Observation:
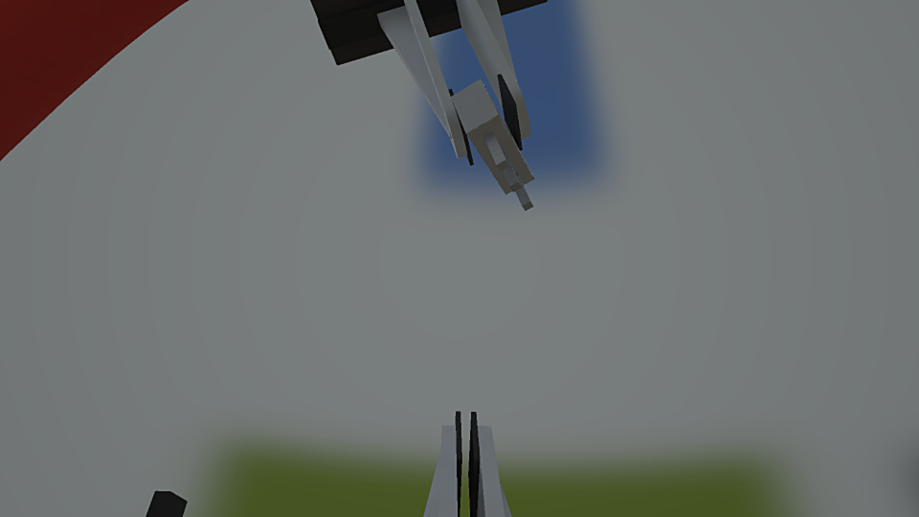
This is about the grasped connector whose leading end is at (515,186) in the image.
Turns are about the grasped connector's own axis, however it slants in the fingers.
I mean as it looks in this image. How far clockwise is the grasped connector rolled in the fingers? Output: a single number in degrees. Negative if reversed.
-16
